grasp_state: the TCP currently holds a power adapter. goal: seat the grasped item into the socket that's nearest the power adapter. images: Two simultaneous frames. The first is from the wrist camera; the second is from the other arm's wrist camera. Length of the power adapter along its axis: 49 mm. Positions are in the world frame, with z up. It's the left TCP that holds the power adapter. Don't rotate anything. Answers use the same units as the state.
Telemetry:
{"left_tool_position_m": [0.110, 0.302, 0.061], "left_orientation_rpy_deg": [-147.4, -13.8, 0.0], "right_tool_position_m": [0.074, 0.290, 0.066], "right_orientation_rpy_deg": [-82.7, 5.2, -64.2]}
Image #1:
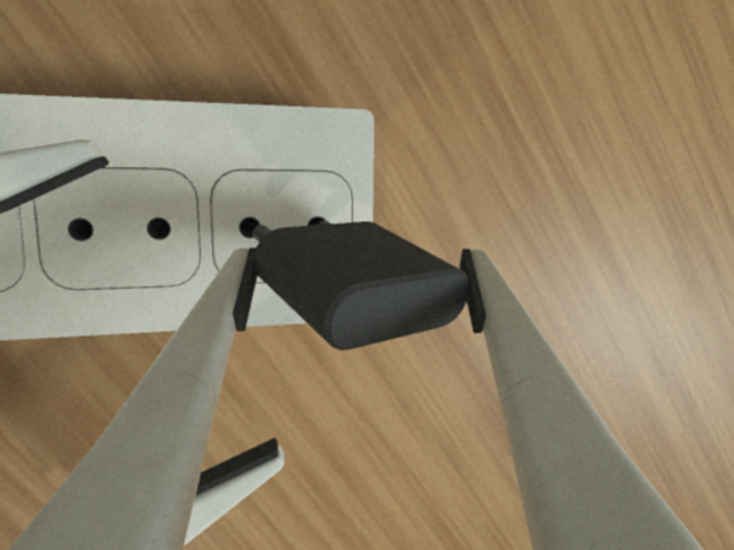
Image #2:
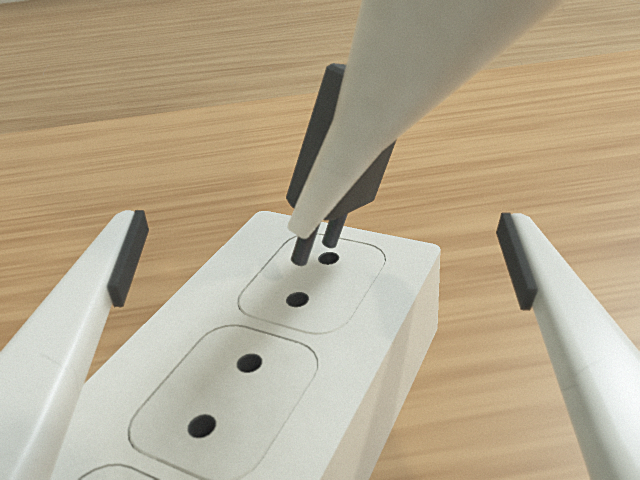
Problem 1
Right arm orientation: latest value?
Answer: [-82.7, 5.2, -64.2]
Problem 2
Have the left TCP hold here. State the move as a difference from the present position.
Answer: [0.000, 0.000, 0.000]
